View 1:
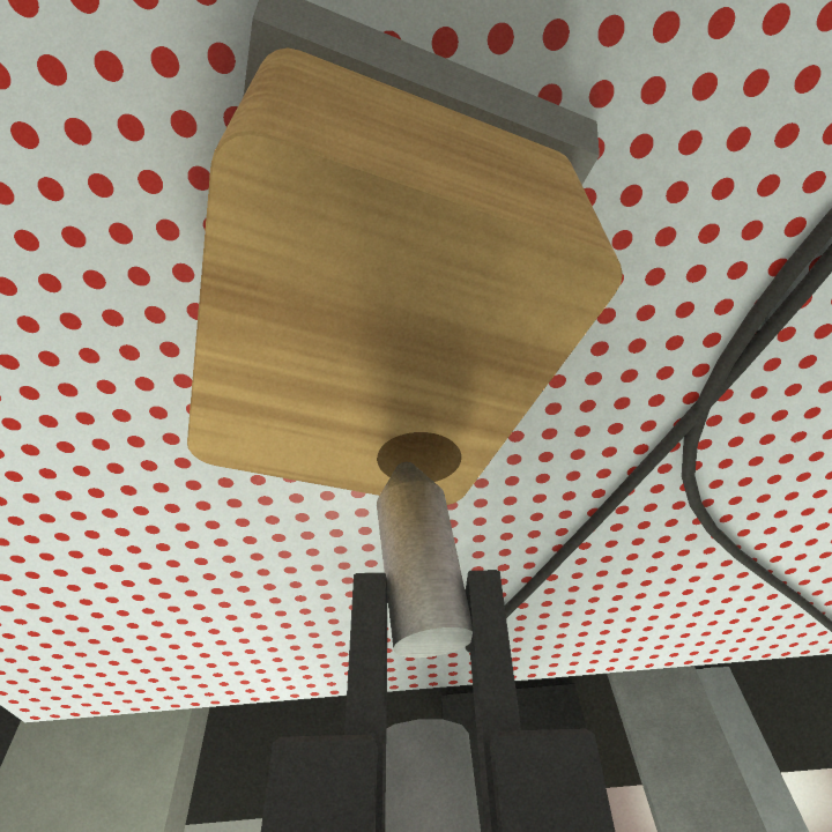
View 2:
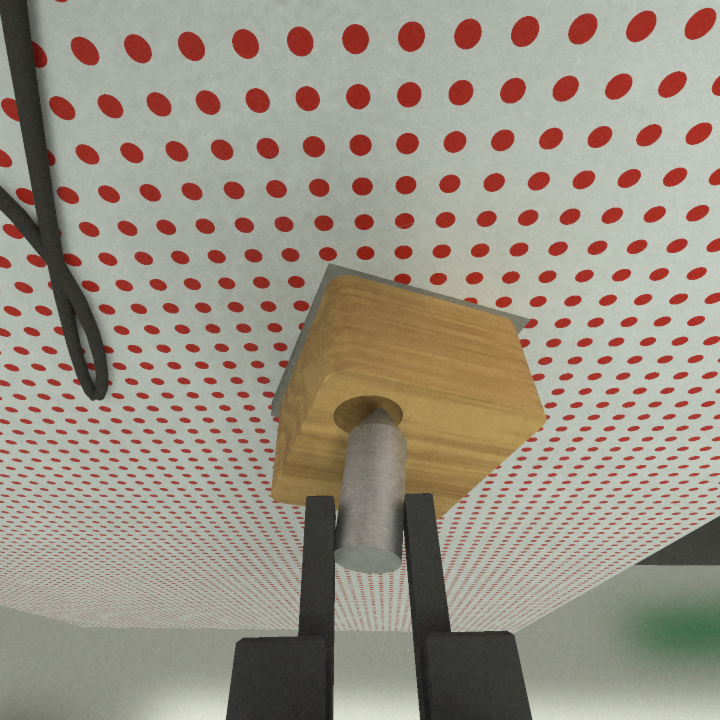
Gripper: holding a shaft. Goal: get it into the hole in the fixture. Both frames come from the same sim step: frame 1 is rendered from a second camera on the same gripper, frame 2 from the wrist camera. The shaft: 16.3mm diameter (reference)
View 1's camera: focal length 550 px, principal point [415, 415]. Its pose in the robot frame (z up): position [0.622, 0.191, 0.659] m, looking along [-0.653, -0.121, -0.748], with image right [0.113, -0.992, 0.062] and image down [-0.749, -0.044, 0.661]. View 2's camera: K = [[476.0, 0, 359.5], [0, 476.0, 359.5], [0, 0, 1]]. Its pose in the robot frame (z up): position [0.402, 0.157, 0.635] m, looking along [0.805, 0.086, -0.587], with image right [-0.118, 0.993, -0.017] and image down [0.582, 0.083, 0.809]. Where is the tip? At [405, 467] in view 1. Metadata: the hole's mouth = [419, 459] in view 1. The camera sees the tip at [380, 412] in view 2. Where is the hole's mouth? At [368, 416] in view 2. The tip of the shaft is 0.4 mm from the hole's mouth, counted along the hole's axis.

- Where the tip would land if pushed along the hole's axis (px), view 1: [405, 465]
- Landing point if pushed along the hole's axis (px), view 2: [380, 411]
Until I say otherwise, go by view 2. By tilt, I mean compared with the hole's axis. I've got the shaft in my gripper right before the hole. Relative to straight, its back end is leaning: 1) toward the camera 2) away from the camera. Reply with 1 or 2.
1
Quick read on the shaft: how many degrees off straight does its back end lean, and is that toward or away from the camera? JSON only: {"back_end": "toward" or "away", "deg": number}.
{"back_end": "toward", "deg": 2}
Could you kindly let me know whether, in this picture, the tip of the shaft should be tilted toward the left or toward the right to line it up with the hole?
The tip should be tilted toward the left.
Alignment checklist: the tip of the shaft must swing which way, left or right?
left
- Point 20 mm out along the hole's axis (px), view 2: [370, 477]
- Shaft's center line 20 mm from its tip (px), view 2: [374, 472]
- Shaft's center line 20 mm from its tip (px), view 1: [417, 539]
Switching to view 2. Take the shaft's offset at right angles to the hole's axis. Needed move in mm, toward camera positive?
-2.3 mm
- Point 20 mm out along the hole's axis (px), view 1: [421, 531]
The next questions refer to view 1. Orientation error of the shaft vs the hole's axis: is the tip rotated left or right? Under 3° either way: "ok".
Left
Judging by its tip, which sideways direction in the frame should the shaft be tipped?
Right
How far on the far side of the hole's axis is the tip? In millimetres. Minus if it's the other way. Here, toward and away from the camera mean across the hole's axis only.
+2.4
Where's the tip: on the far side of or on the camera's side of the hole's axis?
Far side
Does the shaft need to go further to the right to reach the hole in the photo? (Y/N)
Y
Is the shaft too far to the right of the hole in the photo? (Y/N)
N
